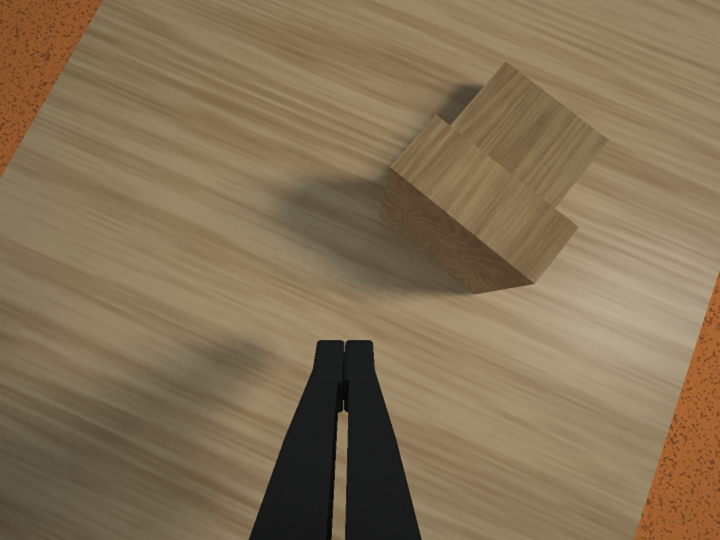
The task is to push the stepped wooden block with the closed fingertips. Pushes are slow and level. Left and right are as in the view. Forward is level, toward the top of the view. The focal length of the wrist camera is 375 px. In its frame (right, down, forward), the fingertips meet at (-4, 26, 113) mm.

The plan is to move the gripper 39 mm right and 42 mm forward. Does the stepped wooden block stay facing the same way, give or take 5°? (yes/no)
yes

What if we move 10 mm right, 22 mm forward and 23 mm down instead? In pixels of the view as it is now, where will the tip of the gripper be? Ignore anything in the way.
(374, 287)

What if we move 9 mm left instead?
(314, 356)

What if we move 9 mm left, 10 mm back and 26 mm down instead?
(321, 377)

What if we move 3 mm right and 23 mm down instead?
(354, 349)
